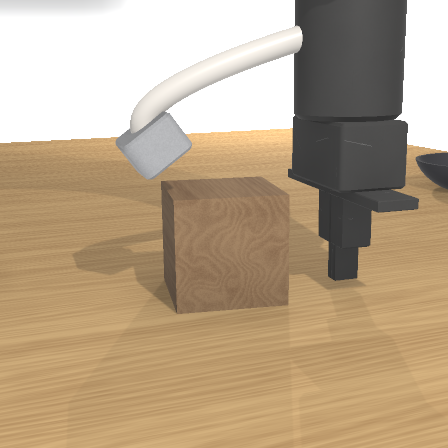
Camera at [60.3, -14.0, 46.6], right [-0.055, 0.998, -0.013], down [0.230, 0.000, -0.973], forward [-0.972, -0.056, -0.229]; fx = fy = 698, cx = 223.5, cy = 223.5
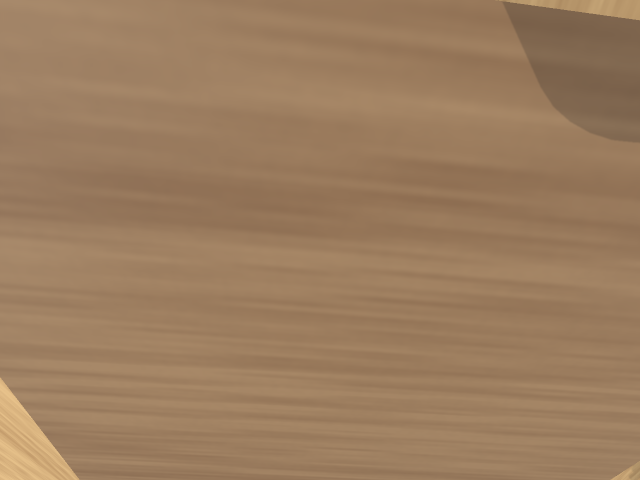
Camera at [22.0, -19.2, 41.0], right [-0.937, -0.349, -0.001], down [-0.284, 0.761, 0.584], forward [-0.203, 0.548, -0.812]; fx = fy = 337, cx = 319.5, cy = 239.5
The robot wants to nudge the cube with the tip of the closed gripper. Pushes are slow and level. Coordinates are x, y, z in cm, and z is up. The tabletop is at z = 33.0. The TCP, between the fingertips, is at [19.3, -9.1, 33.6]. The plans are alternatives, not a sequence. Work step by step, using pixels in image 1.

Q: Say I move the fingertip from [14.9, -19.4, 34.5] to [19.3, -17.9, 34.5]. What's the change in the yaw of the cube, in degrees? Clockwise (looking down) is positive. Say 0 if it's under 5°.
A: Center of mass: [222, 240]
Path: [182, 242] to [198, 261]
Looking along the push, its line passes 1.1 cm right of the center of mass.
Pushing on the right turns it counterclockwise.
Answer: -12

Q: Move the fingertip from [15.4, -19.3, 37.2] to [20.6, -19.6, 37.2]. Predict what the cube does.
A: Center of mass: [222, 240]
Path: [181, 205] to [167, 223]
Looking along the push, its line passes 3.2 cm right of the center of mass.
Pushing on the right turns it counterclockwise.
Answer: It slides, and turns counterclockwise by about 40° (seen from above).
